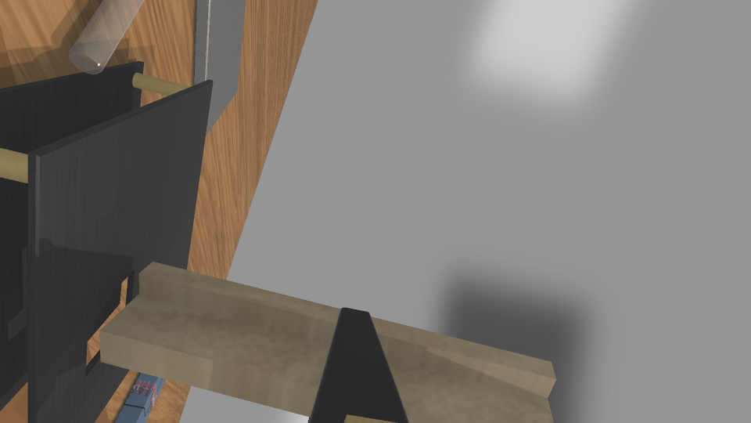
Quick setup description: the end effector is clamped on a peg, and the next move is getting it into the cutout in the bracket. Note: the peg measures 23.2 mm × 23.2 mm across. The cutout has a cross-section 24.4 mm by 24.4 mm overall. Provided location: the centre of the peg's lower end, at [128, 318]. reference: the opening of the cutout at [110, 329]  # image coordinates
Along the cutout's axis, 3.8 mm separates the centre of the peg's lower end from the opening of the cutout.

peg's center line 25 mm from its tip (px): [217, 341]
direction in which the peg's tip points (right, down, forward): [-0.97, -0.23, 0.05]
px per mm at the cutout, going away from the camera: 1.3
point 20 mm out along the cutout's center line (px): [186, 344]
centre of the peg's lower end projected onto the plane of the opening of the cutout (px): [113, 315]
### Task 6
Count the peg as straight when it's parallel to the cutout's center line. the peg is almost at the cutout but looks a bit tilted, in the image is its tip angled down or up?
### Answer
its tip is angled up.
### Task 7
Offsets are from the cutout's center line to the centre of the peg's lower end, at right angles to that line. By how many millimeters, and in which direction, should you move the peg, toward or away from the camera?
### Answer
1.6 mm away from the camera
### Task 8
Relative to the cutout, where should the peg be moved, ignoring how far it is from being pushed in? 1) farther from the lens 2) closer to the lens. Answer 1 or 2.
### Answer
1
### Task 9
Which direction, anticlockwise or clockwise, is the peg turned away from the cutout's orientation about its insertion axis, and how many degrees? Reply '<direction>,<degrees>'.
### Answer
anticlockwise,2.7
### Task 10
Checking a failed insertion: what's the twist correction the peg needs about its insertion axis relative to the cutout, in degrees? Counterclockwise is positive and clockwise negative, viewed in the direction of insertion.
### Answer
-2.7°
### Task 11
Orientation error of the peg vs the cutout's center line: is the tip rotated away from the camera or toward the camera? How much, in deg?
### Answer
away, 8.8°
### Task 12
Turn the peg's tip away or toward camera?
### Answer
toward
